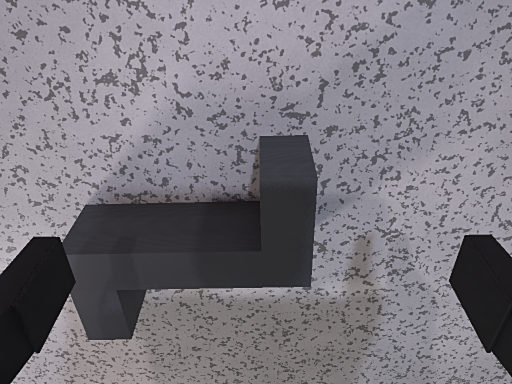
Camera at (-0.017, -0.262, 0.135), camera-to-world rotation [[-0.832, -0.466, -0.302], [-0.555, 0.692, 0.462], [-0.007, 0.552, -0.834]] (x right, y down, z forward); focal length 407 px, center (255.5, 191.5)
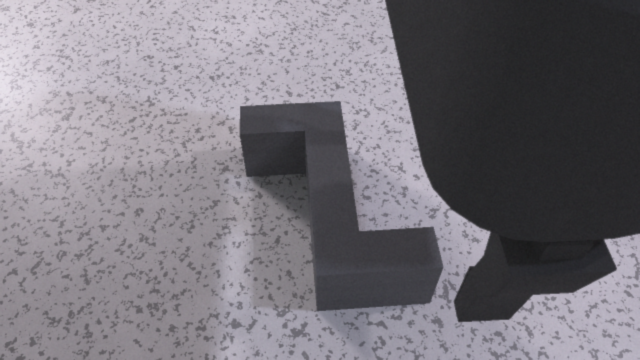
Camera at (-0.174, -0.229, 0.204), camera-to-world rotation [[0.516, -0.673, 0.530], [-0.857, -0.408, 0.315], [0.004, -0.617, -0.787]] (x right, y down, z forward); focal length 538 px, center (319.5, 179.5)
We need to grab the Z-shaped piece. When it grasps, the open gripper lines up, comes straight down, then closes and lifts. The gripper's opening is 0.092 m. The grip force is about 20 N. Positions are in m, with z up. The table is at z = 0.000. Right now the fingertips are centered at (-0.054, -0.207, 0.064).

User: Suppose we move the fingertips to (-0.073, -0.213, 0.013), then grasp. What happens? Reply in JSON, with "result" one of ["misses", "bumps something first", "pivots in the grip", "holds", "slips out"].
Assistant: {"result": "holds"}

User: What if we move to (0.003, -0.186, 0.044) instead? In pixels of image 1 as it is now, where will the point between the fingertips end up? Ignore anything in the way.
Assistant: (32, 166)

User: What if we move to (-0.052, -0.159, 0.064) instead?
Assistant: (160, 357)

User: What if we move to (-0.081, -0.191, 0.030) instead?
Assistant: (298, 253)

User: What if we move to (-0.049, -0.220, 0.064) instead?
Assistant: (274, 214)

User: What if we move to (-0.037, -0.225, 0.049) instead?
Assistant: (241, 140)

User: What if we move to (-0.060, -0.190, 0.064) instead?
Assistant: (243, 308)
